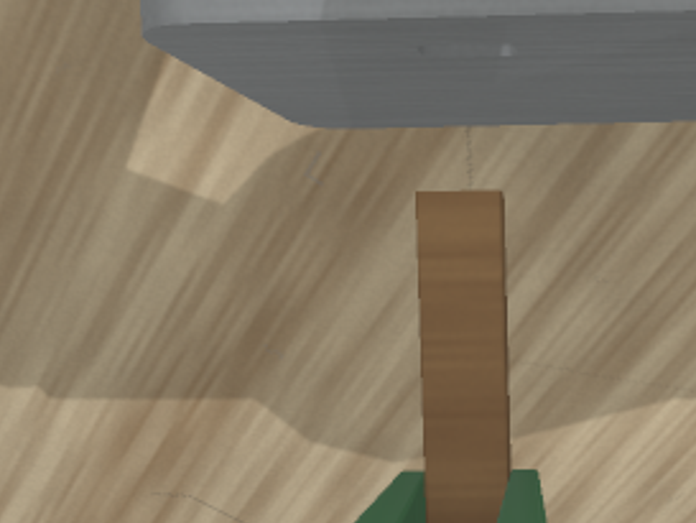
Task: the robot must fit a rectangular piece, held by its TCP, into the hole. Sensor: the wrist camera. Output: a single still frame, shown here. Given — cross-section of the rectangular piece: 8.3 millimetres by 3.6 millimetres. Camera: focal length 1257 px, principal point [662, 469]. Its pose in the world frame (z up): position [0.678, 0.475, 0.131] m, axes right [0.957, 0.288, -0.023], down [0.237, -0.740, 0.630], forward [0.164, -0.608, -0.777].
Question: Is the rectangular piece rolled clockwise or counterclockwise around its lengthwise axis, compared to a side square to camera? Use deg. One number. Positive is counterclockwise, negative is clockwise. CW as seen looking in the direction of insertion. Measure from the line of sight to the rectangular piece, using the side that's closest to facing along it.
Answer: 8

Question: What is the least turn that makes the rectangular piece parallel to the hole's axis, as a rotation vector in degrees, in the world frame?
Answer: [0, 0, 0]

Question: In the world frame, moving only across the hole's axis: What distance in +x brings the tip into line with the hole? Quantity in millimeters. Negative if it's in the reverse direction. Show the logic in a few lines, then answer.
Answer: Move right ≈ 1.1 mm, along [0.96, 0.21, -0.16]
Move away from the camera ≈ 0.3 mm, along [0.00, -0.58, -0.82]
x: 1.1 × 0.96 + 0.3 × 0.0 = 1.1 mm
Answer: 1.1

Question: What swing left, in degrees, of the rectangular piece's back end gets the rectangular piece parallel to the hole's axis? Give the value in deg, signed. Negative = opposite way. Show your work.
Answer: Tip at [460, 193]
30 mm back along its center line: [469, 500]
If it were straight, that would be at [469, 500]
The difference has a component of 0.0 px right
At about 10.19 px/mm, that's 0.0 / 10.19 = 0.0 mm
Its back end leans asin(0.0 / 30) = 0° that way
Answer: 0

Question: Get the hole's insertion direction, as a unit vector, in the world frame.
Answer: [-0.27, 0.79, -0.56]

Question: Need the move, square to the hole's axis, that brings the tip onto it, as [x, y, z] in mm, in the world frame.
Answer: [1.1, 0.1, -0.4]

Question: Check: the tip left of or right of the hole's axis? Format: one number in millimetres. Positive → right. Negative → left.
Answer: -1.1

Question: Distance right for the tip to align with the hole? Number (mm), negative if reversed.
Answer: 1.1

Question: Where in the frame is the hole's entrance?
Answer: [467, 50]

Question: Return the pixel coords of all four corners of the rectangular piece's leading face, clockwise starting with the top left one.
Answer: [414, 191], [500, 190], [504, 194], [420, 196]

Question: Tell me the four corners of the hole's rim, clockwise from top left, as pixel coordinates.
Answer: [413, 46], [512, 43], [519, 55], [424, 57]

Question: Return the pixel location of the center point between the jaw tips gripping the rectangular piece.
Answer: [474, 511]

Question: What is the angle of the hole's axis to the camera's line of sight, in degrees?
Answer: 77°

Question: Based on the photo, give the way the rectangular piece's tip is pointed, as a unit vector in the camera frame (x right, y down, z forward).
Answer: [-0.02, -1.00, -0.09]

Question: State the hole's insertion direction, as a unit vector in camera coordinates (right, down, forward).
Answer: [-0.02, -1.00, -0.09]

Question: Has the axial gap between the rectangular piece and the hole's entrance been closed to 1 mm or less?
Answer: no

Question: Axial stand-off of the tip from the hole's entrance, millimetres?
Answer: 13.6 mm

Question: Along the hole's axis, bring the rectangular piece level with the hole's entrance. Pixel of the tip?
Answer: [456, 49]

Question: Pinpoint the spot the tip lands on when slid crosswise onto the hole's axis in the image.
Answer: [471, 193]
